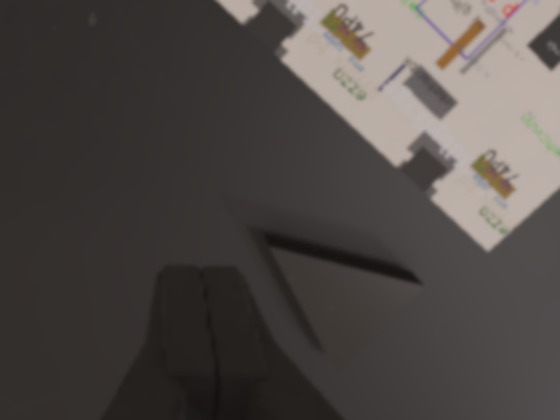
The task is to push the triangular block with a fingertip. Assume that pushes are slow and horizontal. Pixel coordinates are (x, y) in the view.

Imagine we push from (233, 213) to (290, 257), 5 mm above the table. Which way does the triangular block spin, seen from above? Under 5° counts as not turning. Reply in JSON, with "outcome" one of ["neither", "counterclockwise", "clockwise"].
{"outcome": "neither"}
